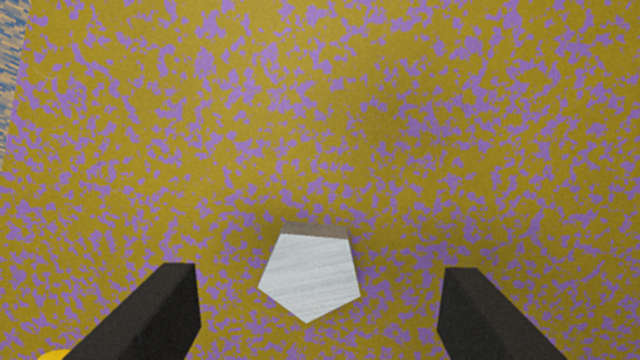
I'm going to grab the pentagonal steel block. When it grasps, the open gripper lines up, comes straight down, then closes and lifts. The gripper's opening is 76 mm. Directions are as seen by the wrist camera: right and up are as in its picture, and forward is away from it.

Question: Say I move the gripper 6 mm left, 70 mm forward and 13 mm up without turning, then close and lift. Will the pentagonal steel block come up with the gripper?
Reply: Yes.

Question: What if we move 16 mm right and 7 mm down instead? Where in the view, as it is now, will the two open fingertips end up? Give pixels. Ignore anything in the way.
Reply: (248, 317) and (489, 321)

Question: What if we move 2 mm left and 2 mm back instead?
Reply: (188, 297) and (434, 301)

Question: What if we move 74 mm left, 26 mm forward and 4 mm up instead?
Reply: (40, 262) and (229, 265)

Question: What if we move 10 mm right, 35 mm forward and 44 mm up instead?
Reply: (255, 162) and (431, 165)

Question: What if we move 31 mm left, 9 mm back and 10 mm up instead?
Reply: (76, 271) and (342, 276)
